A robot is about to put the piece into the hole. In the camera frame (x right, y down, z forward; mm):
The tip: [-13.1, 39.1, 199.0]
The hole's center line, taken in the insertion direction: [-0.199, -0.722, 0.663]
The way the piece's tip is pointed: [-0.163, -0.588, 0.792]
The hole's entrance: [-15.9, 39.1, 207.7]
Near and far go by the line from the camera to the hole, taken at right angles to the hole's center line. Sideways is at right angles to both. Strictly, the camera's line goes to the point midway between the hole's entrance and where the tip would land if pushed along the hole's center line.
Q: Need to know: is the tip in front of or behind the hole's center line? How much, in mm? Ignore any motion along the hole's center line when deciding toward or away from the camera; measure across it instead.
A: in front, 6.4 mm

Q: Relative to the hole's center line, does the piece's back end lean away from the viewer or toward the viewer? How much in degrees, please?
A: toward, 10.8°

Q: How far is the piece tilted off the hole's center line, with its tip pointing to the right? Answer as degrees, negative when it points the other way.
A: 1.5

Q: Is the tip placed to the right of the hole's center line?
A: yes
